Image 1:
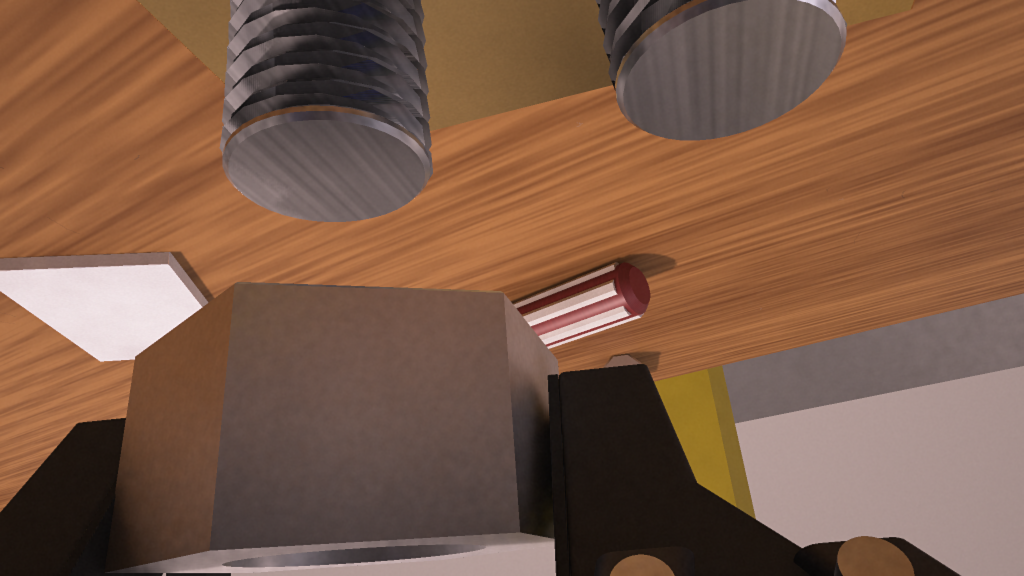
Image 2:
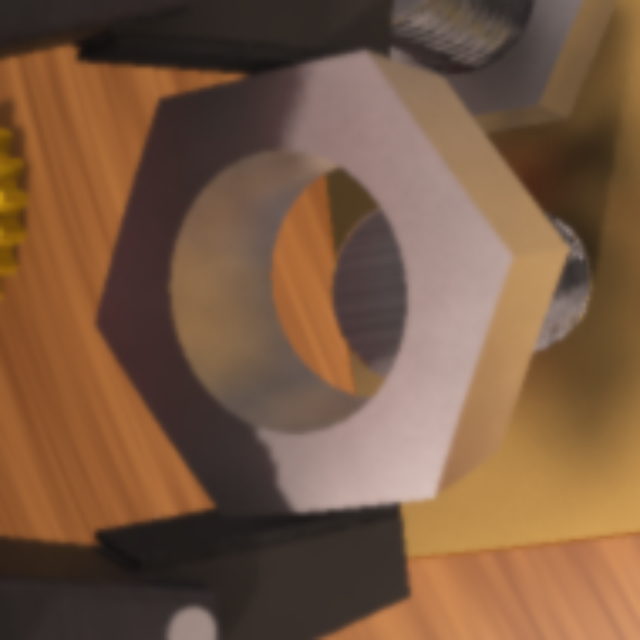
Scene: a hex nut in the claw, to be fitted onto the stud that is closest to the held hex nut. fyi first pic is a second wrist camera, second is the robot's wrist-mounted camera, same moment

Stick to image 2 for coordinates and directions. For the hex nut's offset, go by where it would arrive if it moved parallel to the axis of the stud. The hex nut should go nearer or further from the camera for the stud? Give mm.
Further, 3.8 mm.

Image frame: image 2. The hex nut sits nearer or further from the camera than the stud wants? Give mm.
Nearer, 3.8 mm.
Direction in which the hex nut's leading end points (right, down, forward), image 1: [-0.07, -0.92, 0.39]
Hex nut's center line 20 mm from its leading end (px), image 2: (284, 292)
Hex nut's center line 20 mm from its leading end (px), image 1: (359, 552)
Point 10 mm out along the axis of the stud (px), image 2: (380, 297)
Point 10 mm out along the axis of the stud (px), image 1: (330, 255)

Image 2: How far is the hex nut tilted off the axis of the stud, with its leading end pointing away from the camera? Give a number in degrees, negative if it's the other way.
-1

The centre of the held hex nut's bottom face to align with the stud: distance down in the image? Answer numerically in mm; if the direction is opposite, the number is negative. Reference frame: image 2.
2.0

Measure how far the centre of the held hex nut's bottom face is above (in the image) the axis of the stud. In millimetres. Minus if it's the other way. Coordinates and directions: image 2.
2.0
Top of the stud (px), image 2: (411, 293)

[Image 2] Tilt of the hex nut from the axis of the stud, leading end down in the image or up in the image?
Up

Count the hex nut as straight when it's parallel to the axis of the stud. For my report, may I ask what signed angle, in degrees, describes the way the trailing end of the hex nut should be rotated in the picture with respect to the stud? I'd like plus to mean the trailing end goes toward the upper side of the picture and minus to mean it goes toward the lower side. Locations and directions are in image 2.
+2°
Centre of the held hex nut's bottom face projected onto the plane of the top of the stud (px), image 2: (437, 274)
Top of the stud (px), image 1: (330, 177)
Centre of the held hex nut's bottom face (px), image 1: (362, 355)
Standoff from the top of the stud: 20.8 mm
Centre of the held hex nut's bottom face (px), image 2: (372, 279)
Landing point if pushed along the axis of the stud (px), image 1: (359, 189)
